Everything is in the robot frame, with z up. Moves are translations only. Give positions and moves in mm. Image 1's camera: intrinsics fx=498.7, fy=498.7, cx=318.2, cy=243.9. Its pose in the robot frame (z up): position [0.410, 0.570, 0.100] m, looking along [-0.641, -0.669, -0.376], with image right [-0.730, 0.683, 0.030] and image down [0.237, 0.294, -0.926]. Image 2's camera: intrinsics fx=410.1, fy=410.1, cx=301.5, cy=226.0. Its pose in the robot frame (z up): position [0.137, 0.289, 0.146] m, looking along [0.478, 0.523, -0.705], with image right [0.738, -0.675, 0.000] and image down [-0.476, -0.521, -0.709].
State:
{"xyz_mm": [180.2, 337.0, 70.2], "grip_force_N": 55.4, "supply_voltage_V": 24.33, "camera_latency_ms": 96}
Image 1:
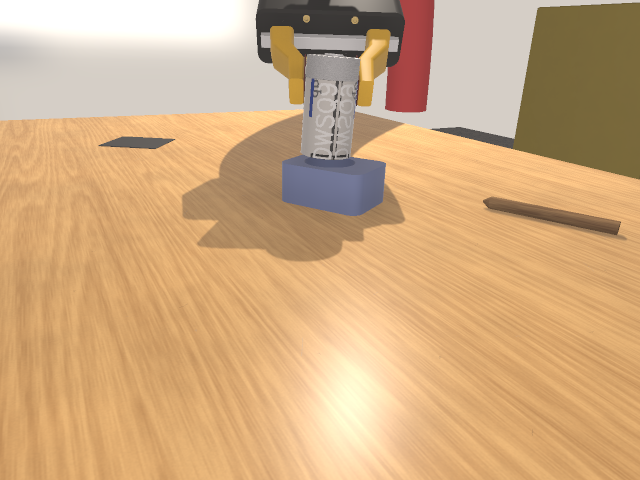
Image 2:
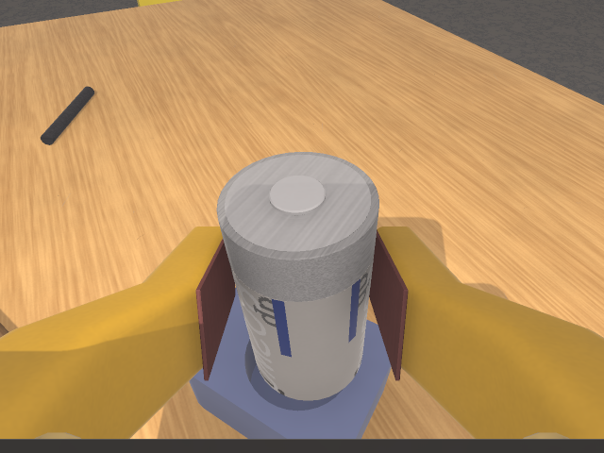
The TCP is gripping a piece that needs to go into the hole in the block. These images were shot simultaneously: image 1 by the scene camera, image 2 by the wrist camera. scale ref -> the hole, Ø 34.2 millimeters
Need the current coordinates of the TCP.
[180.2, 337.0, 70.2]
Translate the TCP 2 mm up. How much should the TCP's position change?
[0.0, 0.0, 2.0]
